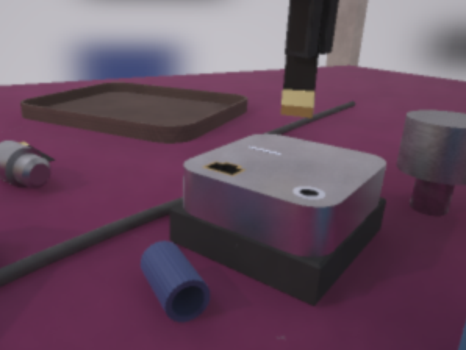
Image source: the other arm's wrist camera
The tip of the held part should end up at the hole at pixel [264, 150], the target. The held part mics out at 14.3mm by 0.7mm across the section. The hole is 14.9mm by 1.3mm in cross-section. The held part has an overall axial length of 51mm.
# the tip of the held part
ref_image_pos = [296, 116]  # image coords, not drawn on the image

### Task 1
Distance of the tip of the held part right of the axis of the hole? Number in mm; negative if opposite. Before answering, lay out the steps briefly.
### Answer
Bottom at [296, 116], hole at [264, 150]
Gap along the axis ≈ 16.9 mm
Pushed straight in, it lands at [291, 156]
Its miss has a component of 28.0 px right
Scale that way ≈ 2.46 px/mm
Offset = 28.0 / 2.46 = 11.4 mm
Answer: 11.4
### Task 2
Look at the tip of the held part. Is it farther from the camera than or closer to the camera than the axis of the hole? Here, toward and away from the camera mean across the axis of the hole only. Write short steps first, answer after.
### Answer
Bottom at [296, 116], hole at [264, 150]
Gap along the axis ≈ 16.9 mm
Pushed straight in, it lands at [291, 156]
Its miss has a component of 3.8 px closer to the camera
Scale that way ≈ 0.72 px/mm
Offset = 3.8 / 0.72 = 5.3 mm
Answer: Closer
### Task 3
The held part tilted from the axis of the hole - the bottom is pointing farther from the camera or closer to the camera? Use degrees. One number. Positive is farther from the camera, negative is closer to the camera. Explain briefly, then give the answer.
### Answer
If it were straight, the held part would be seen about 77° from end-on
It's seen about 85° from end-on
Its tail end leans 85 - 77 = 8° farther from the camera, so its bottom points closer to the camera
Answer: -8
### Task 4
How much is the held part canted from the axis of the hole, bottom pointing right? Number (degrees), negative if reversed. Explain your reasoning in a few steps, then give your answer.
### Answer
Bottom at [296, 116]
20 mm back along its center line: [300, 64]
If it were straight, that would be at [301, 64]
The difference has a component of 0.7 px left
At about 2.72 px/mm, that's 0.7 / 2.72 = 0.3 mm
Its tail end leans asin(0.3 / 20) = 1° that way, so its bottom points right
Answer: 1
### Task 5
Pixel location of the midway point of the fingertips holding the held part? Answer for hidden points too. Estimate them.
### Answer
[308, 53]
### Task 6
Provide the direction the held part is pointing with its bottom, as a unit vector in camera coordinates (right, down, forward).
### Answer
[-0.03, 0.97, 0.22]
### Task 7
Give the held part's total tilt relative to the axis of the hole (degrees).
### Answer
8
